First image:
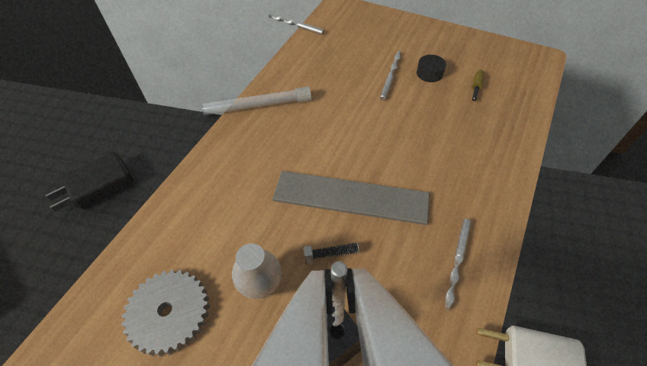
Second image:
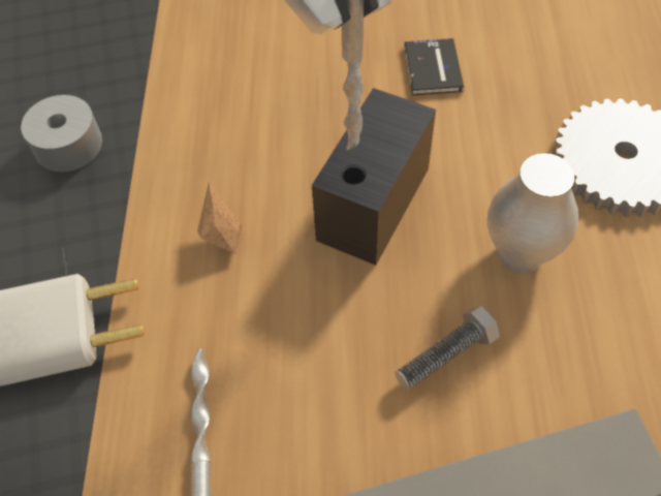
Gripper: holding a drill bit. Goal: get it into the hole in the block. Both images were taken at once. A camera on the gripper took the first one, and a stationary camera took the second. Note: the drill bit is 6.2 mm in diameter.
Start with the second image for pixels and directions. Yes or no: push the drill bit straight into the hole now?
Yes. It's lined up and straight, so slide it straight in.
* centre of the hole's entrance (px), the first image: x=337, y=330
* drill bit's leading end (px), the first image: x=337, y=322
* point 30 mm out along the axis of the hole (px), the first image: x=337, y=313
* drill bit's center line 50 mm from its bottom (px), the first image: x=338, y=287
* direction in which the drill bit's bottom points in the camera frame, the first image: [0.02, 0.57, 0.82]
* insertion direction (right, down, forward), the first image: [0.02, 0.57, 0.82]
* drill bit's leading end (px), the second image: x=352, y=144
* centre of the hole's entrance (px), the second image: x=353, y=174
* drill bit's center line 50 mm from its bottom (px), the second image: x=352, y=26
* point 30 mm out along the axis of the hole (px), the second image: x=353, y=115
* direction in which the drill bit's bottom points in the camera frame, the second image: [0.03, 0.53, 0.85]
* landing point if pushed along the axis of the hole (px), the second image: x=353, y=174
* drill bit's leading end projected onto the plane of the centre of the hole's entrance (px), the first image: x=337, y=330
